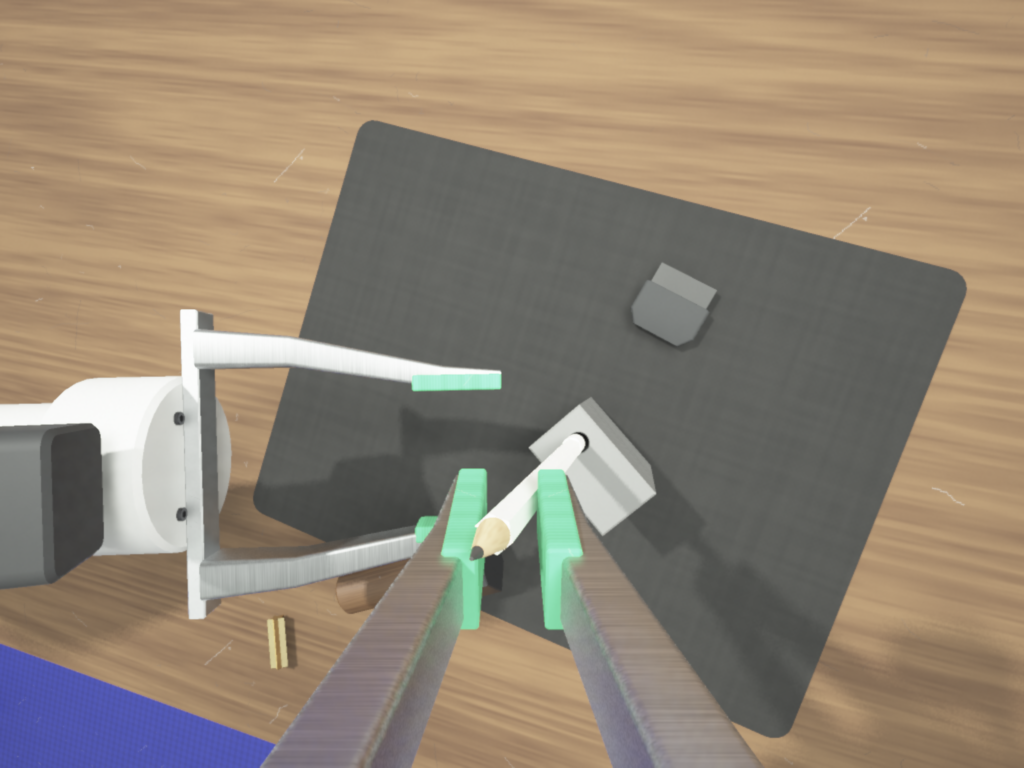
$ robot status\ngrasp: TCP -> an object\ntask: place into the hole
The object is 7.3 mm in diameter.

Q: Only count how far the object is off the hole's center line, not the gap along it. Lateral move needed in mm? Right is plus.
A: 1 mm
